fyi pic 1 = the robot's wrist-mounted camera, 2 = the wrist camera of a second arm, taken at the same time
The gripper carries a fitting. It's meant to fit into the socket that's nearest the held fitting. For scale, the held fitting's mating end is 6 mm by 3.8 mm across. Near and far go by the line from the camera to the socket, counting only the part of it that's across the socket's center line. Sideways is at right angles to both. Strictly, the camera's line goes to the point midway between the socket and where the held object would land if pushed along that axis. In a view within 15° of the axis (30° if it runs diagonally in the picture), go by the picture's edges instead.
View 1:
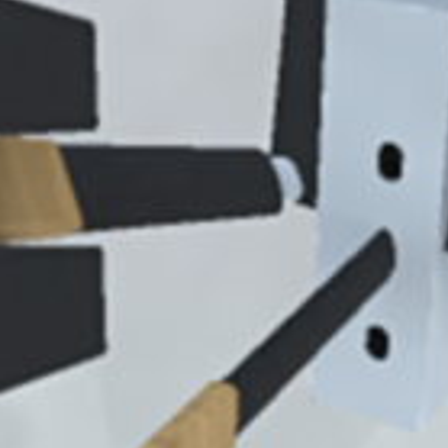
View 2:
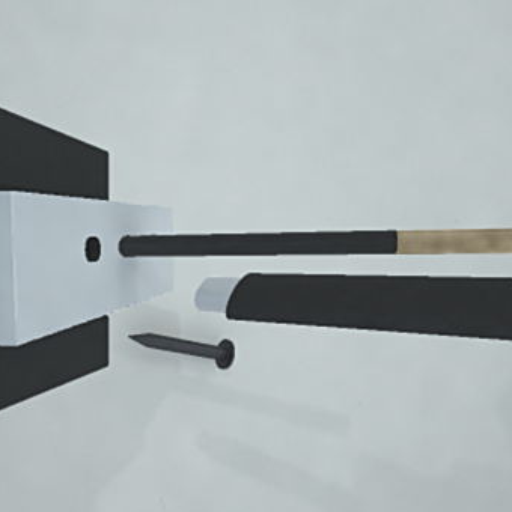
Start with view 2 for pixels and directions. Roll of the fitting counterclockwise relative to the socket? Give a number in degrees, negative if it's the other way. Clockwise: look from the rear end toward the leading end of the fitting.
34

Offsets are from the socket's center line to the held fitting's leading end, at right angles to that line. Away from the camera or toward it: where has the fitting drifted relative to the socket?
Toward it

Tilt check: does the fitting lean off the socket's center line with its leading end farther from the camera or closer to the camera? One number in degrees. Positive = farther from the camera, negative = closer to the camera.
21

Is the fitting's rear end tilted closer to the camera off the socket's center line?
yes

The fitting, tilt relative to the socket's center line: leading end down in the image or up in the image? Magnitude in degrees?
up, 1 deg
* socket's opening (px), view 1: [390, 162]
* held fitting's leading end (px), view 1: [286, 180]
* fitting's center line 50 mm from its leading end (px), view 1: [65, 188]
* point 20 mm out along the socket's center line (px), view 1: [326, 217]
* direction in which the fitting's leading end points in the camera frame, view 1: [0.42, -0.02, 0.91]
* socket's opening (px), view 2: [93, 249]
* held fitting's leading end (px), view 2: [205, 294]
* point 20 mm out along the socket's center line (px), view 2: [216, 247]
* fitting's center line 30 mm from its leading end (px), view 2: [418, 303]
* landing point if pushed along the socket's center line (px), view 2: [86, 293]
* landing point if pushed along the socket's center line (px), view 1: [348, 132]
